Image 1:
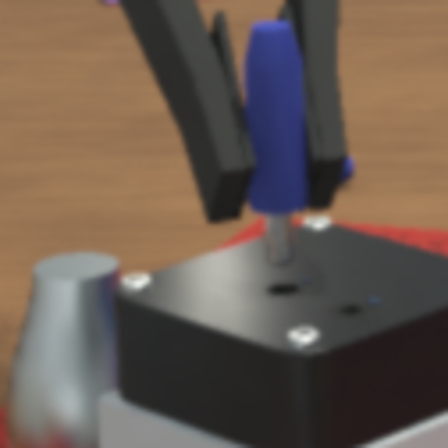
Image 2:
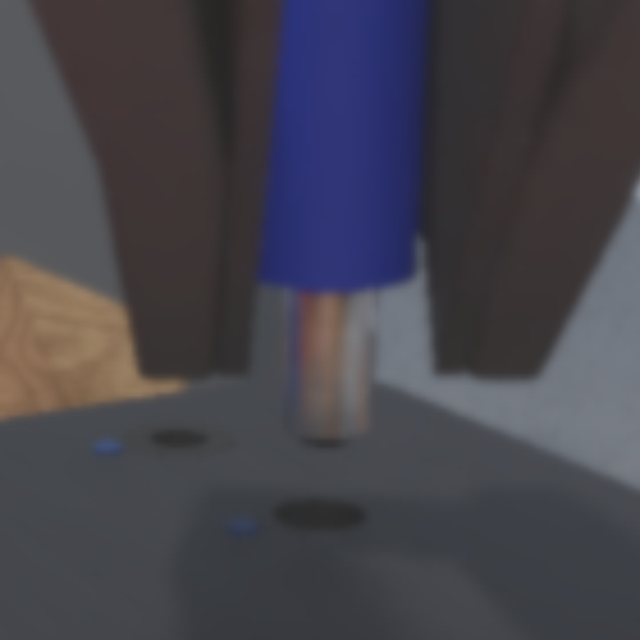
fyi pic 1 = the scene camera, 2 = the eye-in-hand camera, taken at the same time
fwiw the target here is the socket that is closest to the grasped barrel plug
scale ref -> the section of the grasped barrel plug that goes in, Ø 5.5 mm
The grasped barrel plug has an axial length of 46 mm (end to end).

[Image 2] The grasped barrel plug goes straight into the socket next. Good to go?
Yes. It's lined up and straight, so push it straight in.
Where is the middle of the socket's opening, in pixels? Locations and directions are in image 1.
(283, 289)
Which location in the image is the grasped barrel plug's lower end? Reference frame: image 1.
(280, 262)
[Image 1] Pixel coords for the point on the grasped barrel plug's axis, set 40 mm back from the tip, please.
(272, 56)
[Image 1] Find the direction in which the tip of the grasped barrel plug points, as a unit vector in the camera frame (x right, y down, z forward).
[0.03, 0.99, 0.14]
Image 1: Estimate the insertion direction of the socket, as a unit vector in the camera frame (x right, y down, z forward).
[0.03, 0.99, 0.14]
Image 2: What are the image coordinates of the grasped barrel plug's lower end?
(324, 438)
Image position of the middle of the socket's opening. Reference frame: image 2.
(319, 515)
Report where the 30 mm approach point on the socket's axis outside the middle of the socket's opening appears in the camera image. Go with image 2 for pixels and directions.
(333, 52)
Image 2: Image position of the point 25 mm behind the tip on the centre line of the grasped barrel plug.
(336, 46)
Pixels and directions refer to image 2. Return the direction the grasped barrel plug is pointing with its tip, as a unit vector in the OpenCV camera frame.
[0.00, 0.95, 0.31]
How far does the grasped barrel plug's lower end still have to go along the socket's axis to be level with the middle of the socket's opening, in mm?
5.3 mm
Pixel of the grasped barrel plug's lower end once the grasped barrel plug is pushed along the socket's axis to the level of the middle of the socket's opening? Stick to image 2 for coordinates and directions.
(322, 516)
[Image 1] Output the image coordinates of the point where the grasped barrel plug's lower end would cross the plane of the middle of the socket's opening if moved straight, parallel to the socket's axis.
(281, 289)
